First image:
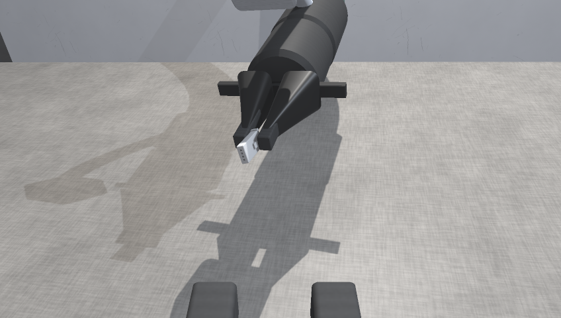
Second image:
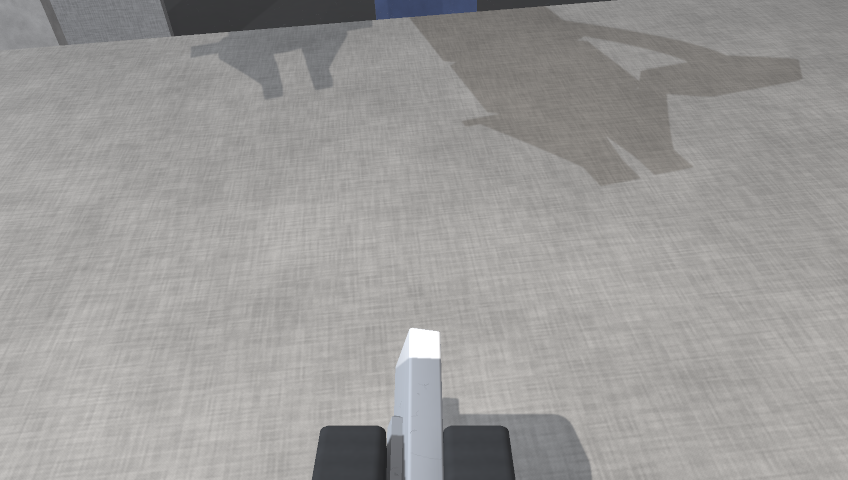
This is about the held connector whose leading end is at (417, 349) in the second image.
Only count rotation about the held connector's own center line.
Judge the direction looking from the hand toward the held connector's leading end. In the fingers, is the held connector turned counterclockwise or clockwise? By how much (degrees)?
13 degrees clockwise
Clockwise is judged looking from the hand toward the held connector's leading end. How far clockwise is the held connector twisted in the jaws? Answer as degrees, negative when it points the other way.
+13
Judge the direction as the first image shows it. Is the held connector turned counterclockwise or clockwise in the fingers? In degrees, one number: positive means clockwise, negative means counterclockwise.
-13
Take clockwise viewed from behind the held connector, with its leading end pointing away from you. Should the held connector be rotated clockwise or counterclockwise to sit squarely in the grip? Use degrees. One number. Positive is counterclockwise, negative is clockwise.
+13
